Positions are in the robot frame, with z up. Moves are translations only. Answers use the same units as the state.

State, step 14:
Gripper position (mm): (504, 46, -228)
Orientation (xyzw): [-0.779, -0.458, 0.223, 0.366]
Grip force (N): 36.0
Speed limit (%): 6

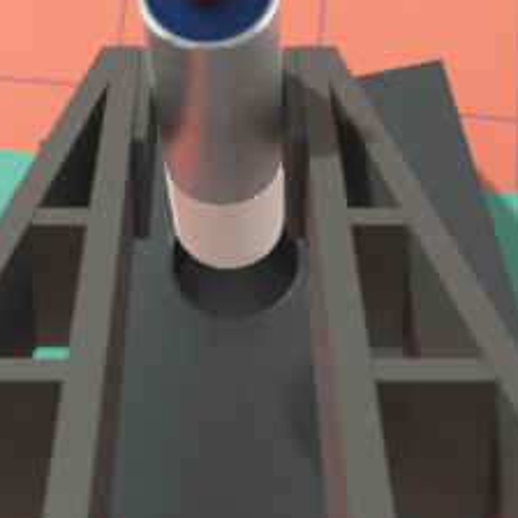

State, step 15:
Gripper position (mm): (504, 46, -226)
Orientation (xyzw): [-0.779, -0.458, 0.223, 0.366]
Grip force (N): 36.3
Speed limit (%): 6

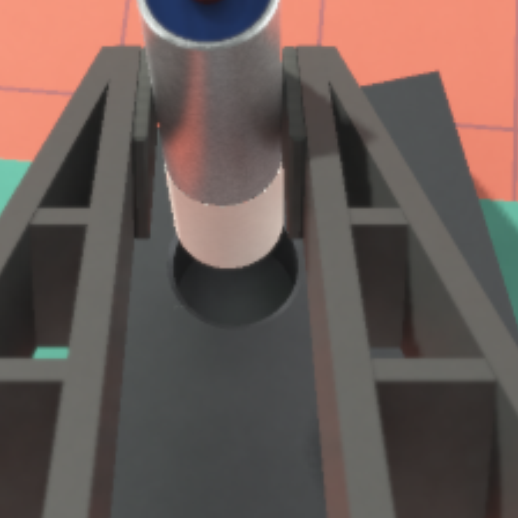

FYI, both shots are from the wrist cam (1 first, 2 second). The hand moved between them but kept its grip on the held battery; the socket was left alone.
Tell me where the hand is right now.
(504, 46, -226)
